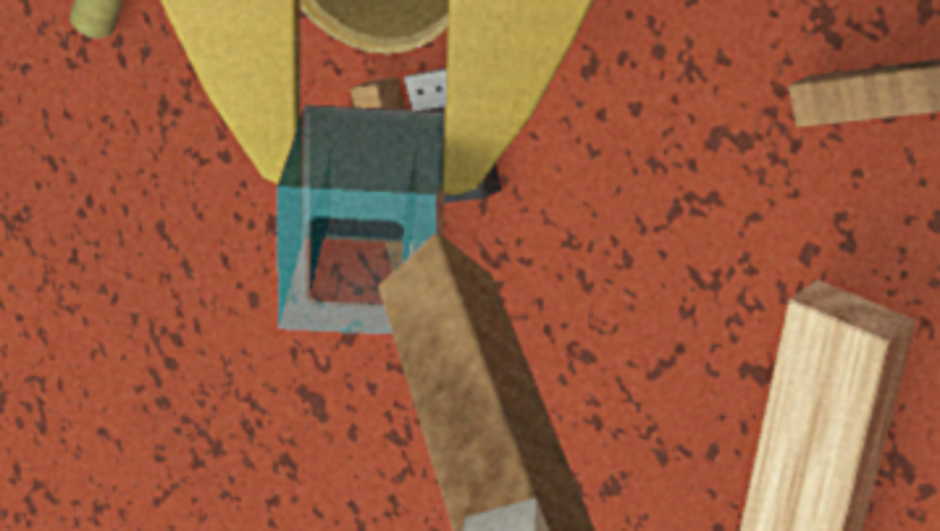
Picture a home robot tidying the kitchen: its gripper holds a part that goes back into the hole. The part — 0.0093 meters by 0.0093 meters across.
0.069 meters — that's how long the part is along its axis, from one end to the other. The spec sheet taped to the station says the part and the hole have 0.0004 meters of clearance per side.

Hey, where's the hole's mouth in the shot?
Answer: (355, 263)
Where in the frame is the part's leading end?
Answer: (436, 283)
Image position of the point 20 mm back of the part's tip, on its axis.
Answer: (474, 390)
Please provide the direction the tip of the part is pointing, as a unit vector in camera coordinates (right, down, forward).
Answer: [-0.24, -0.55, 0.80]
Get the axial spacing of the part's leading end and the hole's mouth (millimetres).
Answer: 1.7
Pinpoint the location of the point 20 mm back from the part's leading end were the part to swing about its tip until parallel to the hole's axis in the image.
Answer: (425, 371)
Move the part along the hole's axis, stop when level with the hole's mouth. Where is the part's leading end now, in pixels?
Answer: (437, 276)
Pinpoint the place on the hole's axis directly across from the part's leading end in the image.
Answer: (354, 269)
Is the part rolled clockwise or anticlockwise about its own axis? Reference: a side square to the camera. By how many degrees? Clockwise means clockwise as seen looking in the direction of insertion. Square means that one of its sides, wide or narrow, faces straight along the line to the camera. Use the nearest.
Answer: 28 degrees anticlockwise
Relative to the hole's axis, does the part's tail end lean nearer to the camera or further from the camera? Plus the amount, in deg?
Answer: 5 degrees further
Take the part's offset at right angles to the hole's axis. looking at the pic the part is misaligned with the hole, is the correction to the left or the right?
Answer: to the left
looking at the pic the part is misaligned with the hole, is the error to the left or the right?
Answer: to the right
